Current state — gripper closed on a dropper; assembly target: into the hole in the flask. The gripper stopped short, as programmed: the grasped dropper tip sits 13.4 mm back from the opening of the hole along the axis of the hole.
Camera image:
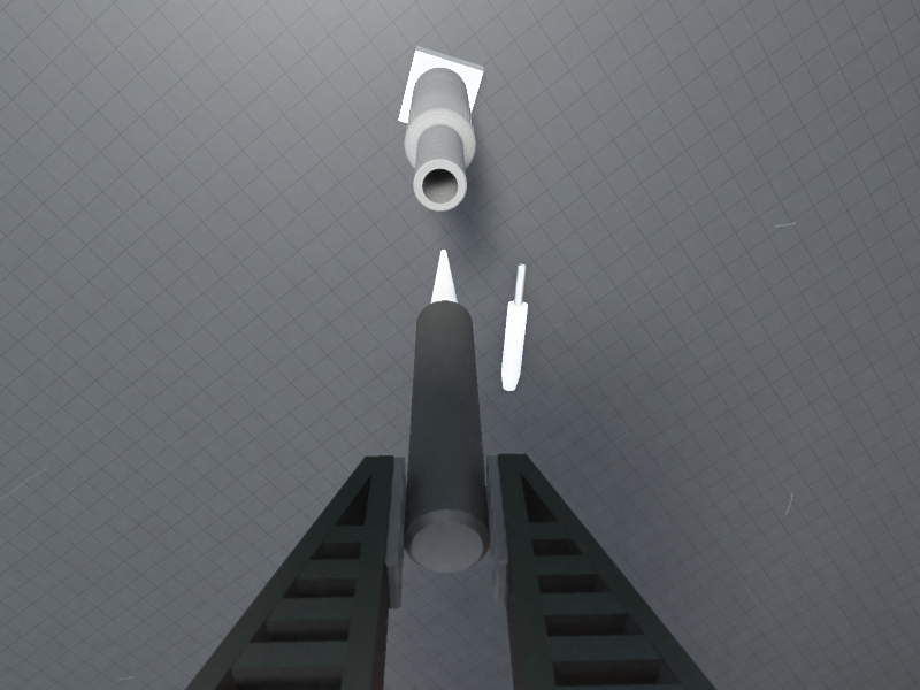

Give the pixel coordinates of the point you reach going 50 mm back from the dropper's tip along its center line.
(444, 365)

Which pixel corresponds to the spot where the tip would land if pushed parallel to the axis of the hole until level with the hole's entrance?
(443, 231)

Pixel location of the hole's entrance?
(440, 186)

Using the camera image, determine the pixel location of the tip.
(443, 252)

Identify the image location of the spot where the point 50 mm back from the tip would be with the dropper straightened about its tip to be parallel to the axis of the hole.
(444, 365)

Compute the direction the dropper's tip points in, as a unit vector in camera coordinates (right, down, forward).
[-0.02, -0.51, 0.86]

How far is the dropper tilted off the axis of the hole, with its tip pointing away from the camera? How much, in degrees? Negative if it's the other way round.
0.0

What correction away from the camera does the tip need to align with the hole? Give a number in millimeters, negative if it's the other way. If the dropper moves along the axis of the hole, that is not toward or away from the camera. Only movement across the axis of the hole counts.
-11.6

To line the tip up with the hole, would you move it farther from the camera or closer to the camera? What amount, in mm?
Closer, 11.6 mm
